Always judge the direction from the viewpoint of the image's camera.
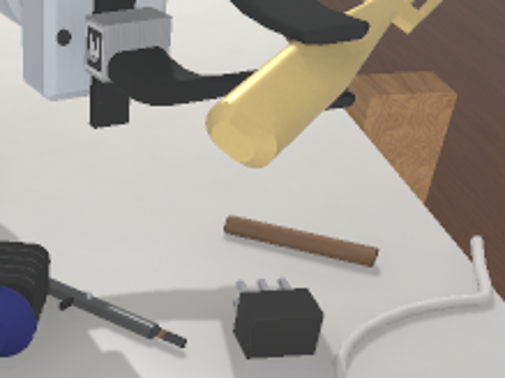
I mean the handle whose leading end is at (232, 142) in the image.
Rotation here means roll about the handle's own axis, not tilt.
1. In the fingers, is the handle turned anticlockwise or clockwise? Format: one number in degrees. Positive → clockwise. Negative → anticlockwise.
+29
